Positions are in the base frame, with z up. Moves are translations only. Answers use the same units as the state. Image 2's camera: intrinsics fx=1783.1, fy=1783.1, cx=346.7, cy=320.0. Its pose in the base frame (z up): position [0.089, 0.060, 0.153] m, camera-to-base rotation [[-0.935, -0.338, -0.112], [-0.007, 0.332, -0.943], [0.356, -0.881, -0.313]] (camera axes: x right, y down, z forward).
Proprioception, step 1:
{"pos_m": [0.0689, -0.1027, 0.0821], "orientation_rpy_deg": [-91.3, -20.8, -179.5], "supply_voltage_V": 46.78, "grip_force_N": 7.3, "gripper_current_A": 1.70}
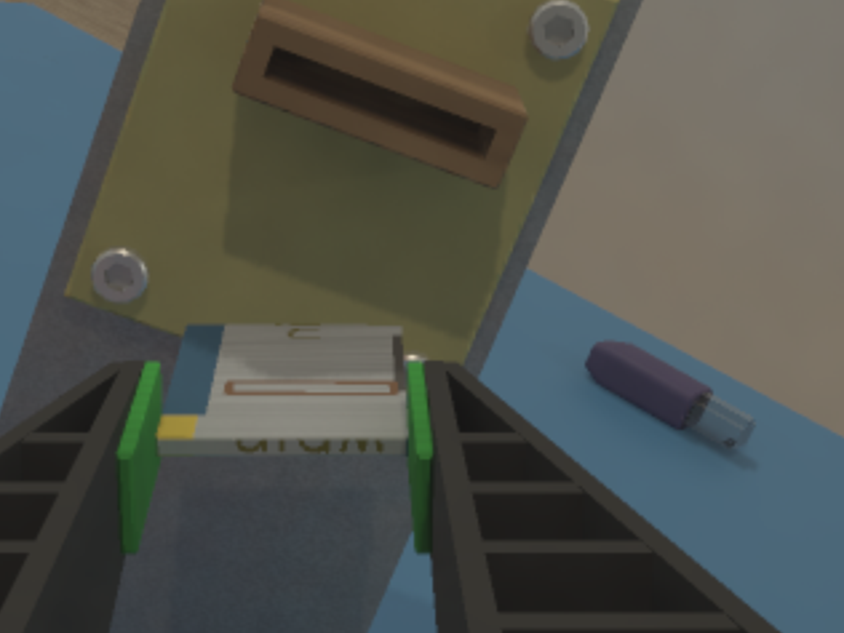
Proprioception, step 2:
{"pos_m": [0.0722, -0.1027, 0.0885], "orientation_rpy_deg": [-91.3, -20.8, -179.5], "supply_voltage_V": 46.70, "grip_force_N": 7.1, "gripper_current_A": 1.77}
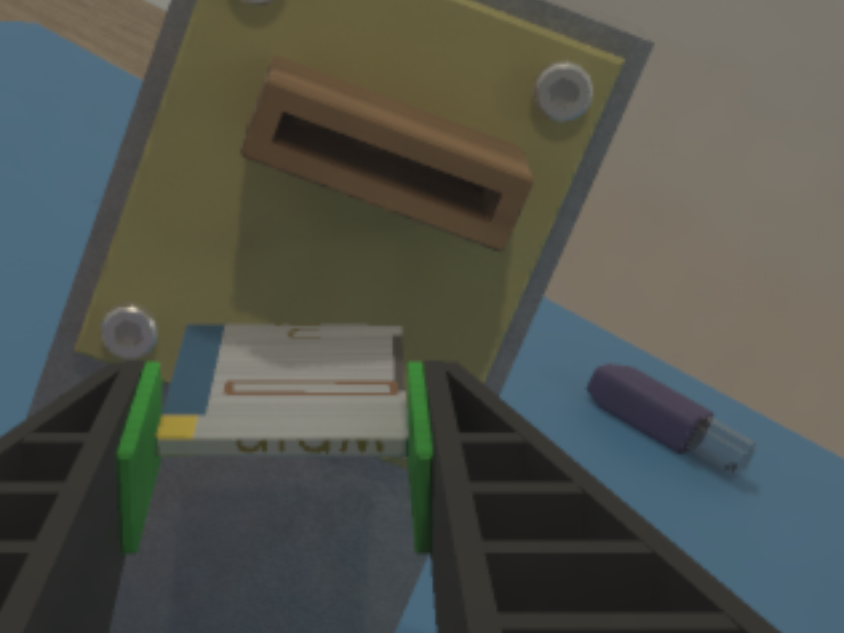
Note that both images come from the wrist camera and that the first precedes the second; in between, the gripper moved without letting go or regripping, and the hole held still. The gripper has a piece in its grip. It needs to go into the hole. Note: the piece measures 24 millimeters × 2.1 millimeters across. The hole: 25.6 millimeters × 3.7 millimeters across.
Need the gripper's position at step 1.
[0.0689, -0.1027, 0.0821]
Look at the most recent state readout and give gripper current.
1.77 A
